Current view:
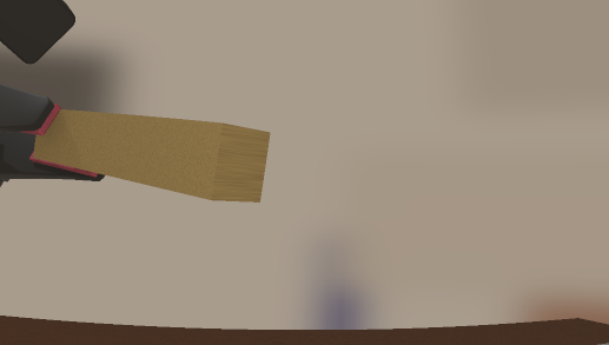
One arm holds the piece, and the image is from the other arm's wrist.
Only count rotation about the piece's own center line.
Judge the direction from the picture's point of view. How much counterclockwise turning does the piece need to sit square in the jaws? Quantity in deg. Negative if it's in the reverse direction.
-28
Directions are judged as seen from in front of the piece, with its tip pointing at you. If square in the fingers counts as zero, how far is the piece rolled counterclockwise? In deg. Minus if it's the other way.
28
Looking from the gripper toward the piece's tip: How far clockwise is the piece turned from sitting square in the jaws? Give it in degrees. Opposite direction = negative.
28
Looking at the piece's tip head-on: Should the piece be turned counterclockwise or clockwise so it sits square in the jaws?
Clockwise
